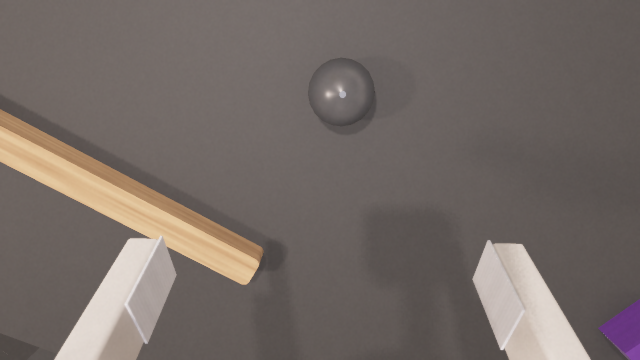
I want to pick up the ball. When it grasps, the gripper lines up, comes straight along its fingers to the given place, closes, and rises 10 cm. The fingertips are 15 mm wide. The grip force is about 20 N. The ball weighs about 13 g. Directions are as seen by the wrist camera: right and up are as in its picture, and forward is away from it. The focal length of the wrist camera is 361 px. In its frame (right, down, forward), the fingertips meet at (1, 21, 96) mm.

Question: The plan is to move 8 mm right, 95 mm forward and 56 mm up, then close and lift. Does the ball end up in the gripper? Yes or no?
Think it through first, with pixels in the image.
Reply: Open fingertips: (260, 111) and (415, 113)
Their height above the table: 16 mm
Way in: clear.
The fingers overlap it by 14 mm from their tips.
Width at the pads: 32 mm
Once gripped, the pads press on it about 15° from head-on.
Weight: about 13 g
Center of mass: (341, 92)
The pads can hold that.
Answer: Yes

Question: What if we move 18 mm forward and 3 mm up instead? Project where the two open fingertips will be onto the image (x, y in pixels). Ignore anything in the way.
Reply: (194, 233) and (453, 236)

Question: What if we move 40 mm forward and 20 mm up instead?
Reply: (214, 181) and (431, 183)

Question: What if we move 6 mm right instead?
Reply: (192, 256) and (502, 261)

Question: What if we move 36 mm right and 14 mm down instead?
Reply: (304, 308) and (615, 313)

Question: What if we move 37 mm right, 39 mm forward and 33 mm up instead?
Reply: (312, 146) and (531, 148)

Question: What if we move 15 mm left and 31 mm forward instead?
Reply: (164, 237) and (397, 240)

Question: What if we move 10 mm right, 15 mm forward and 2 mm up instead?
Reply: (221, 240) and (489, 243)
